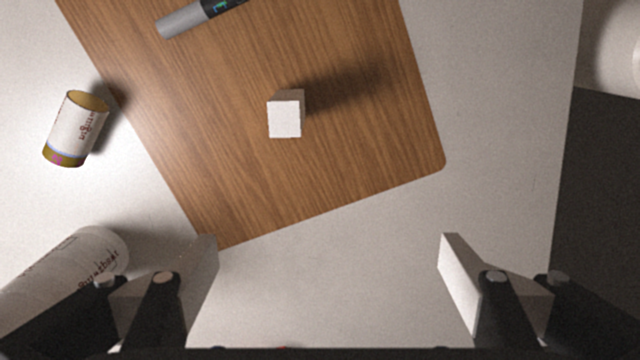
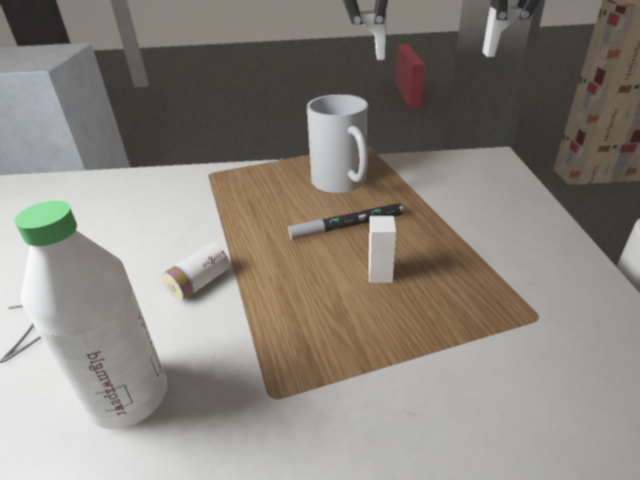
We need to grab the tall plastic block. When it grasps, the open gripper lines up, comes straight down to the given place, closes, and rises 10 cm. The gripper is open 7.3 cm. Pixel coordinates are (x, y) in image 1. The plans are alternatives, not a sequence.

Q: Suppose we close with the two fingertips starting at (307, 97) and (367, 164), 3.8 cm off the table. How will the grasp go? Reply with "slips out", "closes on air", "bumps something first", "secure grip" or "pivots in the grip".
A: bumps something first

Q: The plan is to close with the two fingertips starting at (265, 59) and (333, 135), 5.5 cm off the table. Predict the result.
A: A finger catches its edge, and pushes it aside.

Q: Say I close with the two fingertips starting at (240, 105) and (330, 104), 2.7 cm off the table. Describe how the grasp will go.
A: It's held firmly, and lifts cleanly.
